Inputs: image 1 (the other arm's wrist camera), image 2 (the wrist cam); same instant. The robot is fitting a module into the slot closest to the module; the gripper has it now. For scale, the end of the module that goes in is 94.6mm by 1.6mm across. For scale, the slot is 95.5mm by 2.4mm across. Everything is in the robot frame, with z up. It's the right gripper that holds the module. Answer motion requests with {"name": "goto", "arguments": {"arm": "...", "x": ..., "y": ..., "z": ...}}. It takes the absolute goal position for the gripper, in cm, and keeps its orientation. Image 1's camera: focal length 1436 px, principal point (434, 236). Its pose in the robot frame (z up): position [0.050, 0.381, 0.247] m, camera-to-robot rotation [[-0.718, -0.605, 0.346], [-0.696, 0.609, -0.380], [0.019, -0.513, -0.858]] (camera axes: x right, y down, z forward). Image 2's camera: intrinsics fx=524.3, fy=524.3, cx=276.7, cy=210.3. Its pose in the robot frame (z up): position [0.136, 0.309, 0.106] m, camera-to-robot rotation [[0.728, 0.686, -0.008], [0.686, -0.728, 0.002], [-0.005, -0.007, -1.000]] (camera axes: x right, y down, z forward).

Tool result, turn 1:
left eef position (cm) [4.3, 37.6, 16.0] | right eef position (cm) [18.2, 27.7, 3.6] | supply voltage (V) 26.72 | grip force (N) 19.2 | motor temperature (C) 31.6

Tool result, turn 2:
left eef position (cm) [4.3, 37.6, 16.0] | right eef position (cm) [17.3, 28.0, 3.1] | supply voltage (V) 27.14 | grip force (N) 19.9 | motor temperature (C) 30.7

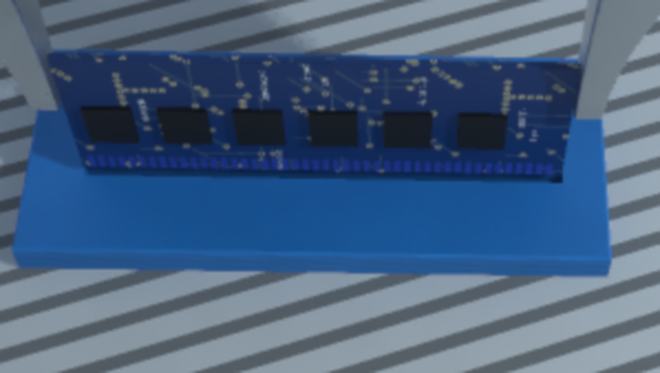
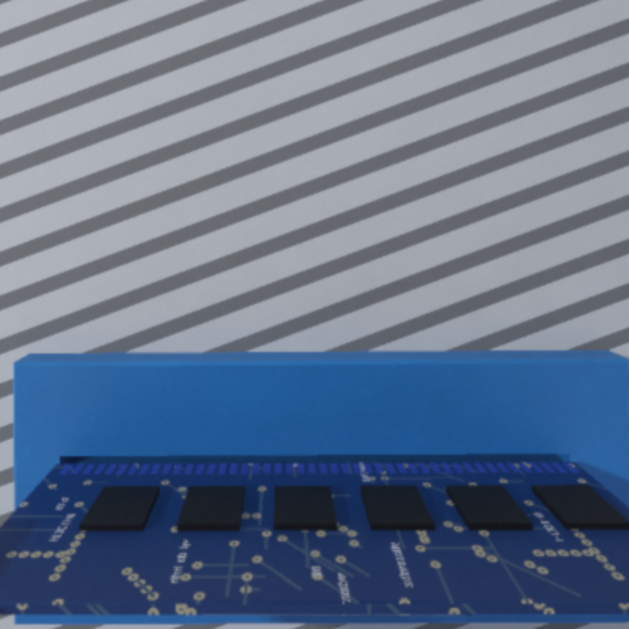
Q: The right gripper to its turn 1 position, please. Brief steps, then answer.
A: Now at [17.3, 28.0, 3.1]
Move by [0.9, -0.3, 0.5]
x: 17.3 + 0.9 = 18.2
y: 28.0 - 0.3 = 27.7
z: 3.1 + 0.5 = 3.6
So: {"name": "goto", "arguments": {"arm": "right", "x": 18.2, "y": 27.7, "z": 3.6}}
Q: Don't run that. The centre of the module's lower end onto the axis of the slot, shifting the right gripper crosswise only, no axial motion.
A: {"name": "goto", "arguments": {"arm": "right", "x": 17.3, "y": 28.0, "z": 3.1}}
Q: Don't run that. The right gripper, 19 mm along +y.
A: {"name": "goto", "arguments": {"arm": "right", "x": 17.3, "y": 29.9, "z": 3.1}}
